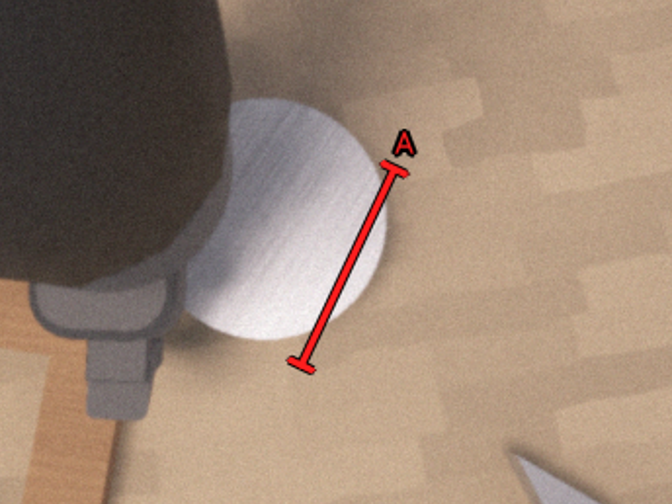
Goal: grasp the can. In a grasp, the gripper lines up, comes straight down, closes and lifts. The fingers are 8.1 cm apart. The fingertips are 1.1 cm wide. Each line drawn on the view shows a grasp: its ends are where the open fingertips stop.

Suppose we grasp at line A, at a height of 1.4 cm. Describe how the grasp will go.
It slips out as the fingers close.
